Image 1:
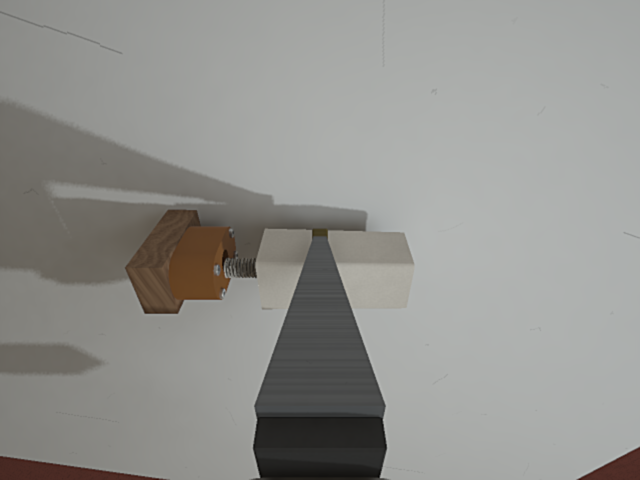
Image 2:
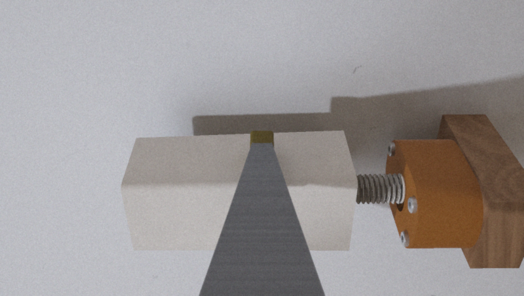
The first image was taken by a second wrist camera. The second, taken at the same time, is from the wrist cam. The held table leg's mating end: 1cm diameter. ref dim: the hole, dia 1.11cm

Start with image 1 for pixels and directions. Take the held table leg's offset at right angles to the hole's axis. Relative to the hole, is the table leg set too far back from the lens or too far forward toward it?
Too far back from the lens, 1.5 mm.

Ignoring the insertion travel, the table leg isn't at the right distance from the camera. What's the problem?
It's too far from the camera.

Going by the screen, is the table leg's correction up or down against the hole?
The correction is up on the screen.

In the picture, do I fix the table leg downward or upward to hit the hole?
Fix it upward in the picture.
